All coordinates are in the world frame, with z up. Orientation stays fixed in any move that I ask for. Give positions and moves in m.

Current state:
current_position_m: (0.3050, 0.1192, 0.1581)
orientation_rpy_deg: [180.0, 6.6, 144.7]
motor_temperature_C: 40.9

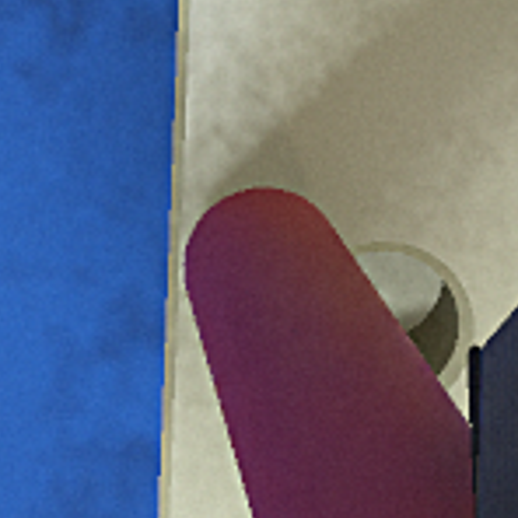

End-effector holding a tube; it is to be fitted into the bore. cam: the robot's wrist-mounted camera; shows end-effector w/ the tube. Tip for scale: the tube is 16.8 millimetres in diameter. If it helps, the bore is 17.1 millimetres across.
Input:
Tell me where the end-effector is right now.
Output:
(0.3050, 0.1192, 0.1581)
